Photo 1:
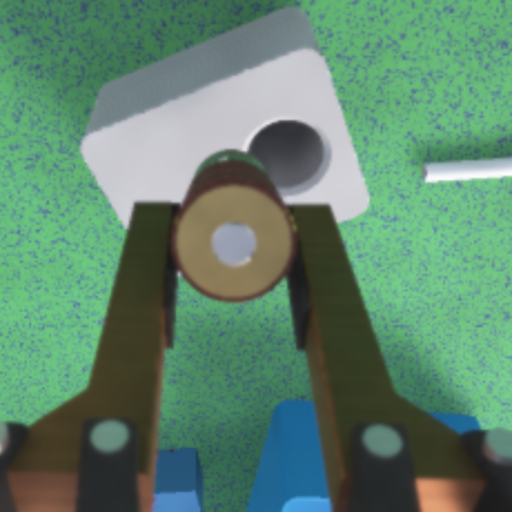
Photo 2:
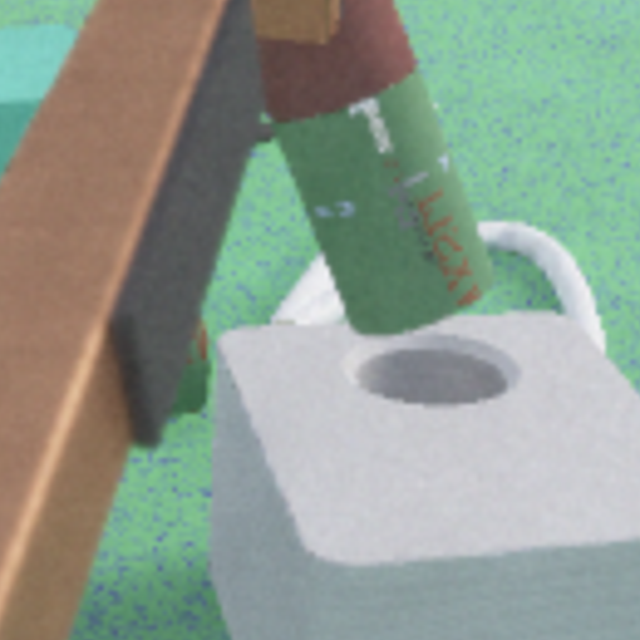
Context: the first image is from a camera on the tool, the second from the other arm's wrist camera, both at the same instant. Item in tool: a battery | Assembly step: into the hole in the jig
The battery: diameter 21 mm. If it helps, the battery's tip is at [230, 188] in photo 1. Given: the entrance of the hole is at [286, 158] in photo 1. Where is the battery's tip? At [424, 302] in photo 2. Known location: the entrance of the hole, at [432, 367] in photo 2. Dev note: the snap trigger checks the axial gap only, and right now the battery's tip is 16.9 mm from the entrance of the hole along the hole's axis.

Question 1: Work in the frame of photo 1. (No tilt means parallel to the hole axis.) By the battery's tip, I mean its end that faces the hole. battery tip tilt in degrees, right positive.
-2
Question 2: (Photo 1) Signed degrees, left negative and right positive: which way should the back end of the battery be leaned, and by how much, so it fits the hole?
-2°
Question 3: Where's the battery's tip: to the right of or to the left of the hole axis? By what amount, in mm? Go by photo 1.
Left, 16.3 mm
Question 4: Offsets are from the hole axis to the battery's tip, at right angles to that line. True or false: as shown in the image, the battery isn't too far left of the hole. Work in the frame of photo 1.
False
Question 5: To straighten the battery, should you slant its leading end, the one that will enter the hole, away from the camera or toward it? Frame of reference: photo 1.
toward
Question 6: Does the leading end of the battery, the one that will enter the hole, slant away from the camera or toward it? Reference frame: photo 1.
away
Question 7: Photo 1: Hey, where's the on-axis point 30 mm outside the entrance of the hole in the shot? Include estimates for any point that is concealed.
[296, 214]
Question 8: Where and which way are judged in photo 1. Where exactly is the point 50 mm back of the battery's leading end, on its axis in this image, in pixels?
[232, 221]
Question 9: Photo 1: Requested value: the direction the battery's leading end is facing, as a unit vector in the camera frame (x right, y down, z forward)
[0.04, -0.22, 0.97]
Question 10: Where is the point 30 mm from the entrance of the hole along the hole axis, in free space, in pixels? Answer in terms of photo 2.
[446, 175]
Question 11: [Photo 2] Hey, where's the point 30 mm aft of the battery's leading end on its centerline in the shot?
[348, 103]
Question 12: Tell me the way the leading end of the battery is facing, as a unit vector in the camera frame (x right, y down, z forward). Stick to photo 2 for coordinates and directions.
[0.30, 0.91, 0.30]
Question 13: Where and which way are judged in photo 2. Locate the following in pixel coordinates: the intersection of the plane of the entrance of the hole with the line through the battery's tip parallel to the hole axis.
[416, 414]
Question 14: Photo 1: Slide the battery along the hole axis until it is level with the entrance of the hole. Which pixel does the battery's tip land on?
[229, 158]
